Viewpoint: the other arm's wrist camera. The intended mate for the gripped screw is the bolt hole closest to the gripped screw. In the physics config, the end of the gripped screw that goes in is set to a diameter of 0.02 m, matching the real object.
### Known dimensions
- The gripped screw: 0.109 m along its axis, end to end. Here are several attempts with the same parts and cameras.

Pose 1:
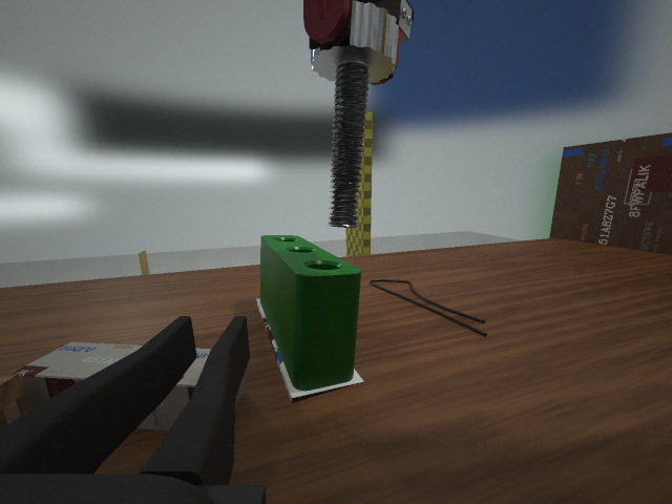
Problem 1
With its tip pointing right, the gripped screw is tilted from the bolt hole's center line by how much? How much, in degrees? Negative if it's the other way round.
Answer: 0

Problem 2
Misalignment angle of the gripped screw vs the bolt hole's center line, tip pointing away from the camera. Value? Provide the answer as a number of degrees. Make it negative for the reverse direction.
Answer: 0
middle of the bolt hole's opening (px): (323, 264)
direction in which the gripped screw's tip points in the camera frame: [-0.06, 0.98, 0.19]
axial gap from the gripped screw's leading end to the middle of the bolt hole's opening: 24.6 mm

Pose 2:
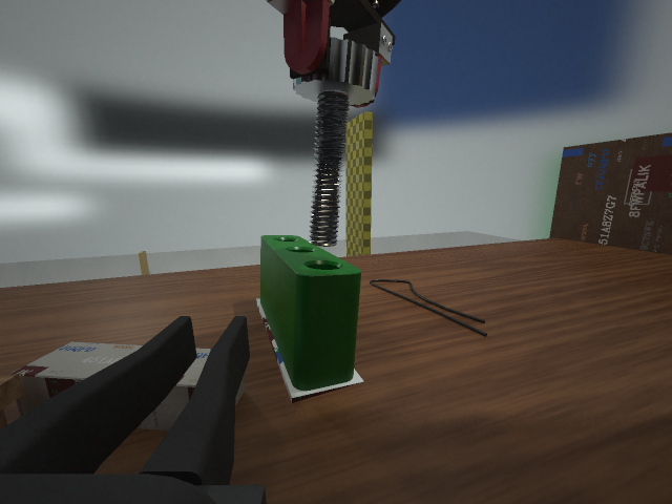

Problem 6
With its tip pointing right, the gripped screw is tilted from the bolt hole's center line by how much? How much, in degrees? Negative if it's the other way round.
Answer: -1

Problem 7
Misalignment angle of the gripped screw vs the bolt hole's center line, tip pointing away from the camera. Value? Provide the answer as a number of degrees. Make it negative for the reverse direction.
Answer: 4
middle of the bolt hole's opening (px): (323, 264)
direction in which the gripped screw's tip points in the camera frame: [-0.09, 0.96, 0.25]
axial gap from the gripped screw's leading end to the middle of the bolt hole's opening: 11.4 mm

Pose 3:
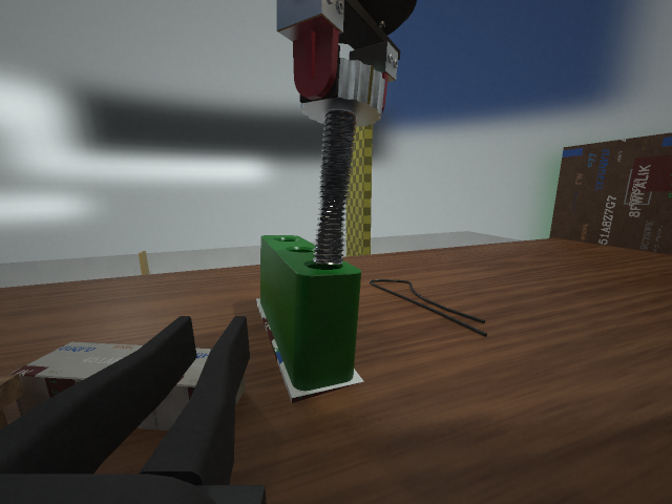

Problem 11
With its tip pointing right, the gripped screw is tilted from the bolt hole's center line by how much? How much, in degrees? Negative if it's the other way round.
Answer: -2

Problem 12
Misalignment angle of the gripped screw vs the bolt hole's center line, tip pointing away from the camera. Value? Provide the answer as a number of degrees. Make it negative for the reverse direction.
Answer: -3
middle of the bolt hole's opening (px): (323, 264)
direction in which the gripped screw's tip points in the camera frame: [-0.09, 0.99, 0.13]
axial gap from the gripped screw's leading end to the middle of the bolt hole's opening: 0.8 mm

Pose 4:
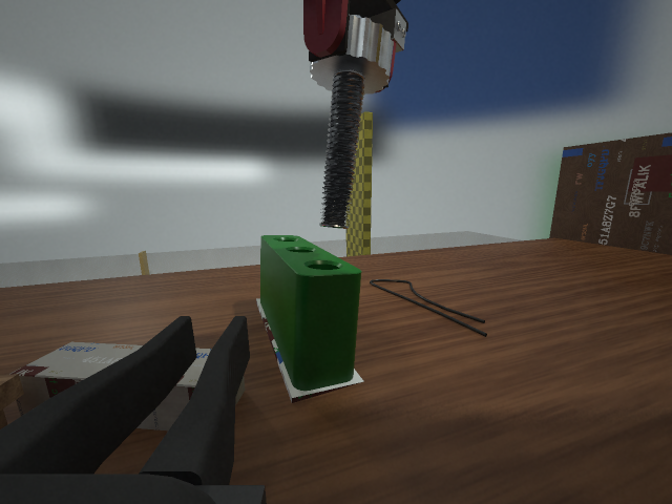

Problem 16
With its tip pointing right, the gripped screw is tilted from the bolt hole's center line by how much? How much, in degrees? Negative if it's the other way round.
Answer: -3

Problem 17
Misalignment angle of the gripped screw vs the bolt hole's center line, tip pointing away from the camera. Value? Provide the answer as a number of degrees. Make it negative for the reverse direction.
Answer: -4
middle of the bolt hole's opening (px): (323, 264)
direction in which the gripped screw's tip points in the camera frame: [-0.10, 0.99, 0.12]
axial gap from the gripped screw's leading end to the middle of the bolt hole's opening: 23.2 mm

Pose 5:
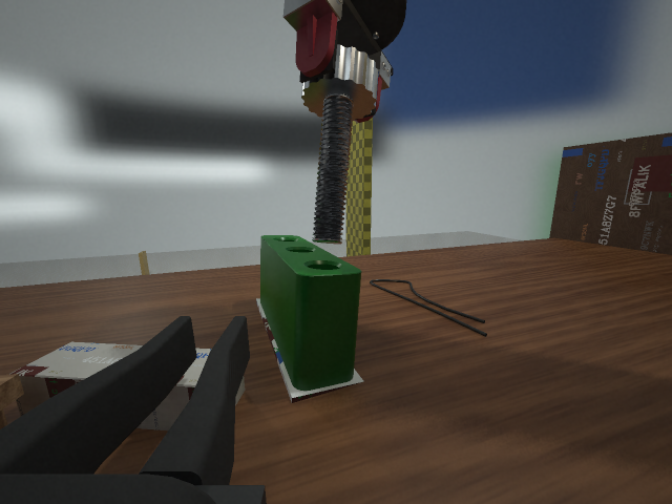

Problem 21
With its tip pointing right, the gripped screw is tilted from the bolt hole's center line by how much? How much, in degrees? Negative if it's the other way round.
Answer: -2

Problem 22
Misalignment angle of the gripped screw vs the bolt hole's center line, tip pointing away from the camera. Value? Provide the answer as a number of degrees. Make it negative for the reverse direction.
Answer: -13
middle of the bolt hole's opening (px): (323, 264)
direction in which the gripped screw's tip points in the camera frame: [-0.08, 1.00, -0.04]
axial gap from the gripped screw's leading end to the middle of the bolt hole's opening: 13.9 mm

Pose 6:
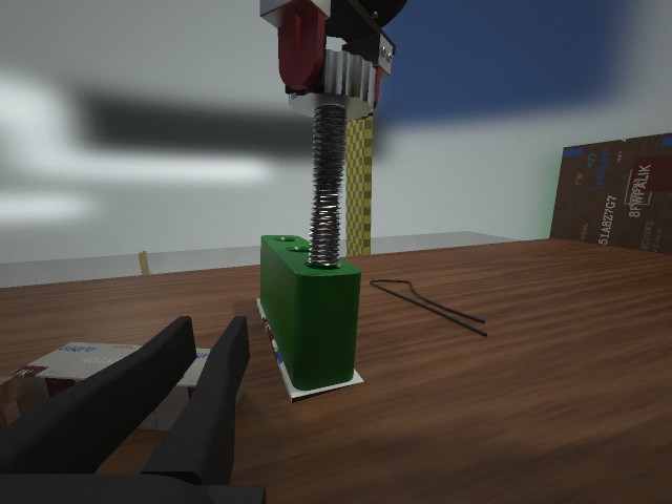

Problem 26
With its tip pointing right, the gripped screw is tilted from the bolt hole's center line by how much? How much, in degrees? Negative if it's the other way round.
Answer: 0

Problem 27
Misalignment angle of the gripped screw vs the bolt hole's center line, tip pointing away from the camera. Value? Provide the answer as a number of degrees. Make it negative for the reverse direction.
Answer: 0
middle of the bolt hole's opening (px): (323, 264)
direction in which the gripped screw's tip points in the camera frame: [-0.06, 0.98, 0.19]
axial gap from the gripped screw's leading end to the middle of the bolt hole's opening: 1.2 mm
